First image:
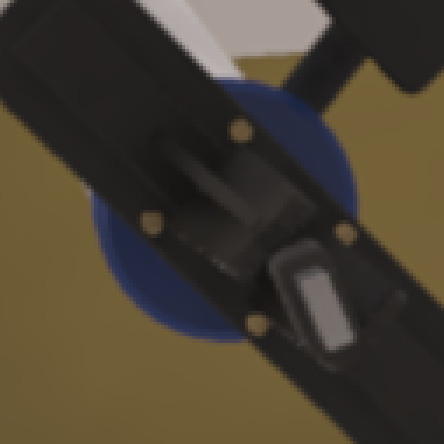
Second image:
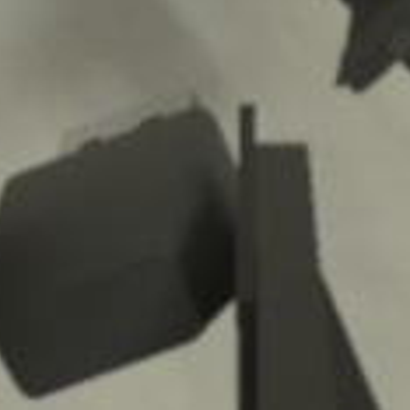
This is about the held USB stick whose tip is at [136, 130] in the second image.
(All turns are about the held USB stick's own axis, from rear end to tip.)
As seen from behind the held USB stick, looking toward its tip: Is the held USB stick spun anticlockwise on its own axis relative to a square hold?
yes
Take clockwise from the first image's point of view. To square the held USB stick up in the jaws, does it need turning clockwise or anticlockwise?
anticlockwise
